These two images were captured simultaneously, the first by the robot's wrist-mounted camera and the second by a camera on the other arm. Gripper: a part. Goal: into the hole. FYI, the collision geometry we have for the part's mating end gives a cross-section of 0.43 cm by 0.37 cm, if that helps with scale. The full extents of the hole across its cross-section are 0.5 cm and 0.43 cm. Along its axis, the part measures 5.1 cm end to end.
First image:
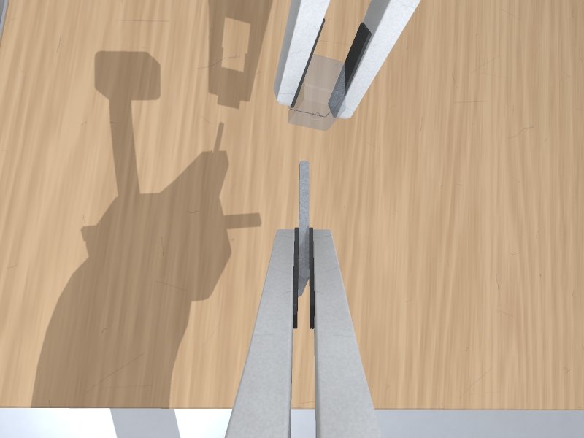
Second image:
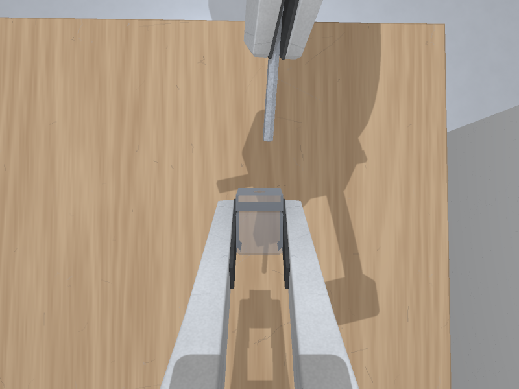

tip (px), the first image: [304, 163]
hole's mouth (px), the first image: [316, 116]
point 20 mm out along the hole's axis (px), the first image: [316, 159]
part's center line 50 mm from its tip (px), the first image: [303, 278]
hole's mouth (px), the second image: [259, 191]
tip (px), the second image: [267, 140]
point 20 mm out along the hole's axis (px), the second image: [259, 141]
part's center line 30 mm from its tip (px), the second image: [273, 62]
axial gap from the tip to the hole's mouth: 20.1 mm
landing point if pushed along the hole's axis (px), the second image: [267, 189]
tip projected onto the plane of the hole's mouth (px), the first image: [304, 120]
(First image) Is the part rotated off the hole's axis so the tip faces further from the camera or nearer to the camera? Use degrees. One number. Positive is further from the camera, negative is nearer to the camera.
11
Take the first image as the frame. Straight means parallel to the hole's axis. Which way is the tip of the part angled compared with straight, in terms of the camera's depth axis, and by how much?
Away from the camera, 11°
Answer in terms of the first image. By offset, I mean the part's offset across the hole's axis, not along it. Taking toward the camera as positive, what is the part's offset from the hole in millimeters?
-2.8 mm
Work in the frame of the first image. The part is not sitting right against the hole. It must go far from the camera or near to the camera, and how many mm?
Near to the camera, by 2.8 mm.
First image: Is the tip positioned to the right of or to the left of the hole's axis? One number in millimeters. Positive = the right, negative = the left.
-4.8
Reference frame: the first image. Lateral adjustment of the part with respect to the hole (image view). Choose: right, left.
Right
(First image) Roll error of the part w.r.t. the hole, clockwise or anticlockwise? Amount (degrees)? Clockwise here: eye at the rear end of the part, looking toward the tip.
Unclear from this view: somewhere between 20° clockwise and 22° anticlockwise. A closer look or another angle would help.
